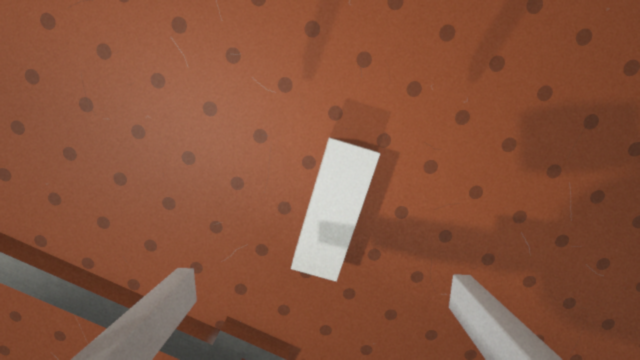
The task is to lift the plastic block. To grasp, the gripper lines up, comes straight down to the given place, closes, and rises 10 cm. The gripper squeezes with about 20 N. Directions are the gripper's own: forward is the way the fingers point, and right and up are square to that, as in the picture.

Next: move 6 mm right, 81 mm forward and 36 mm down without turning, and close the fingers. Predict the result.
It's held firmly, and lifts cleanly.
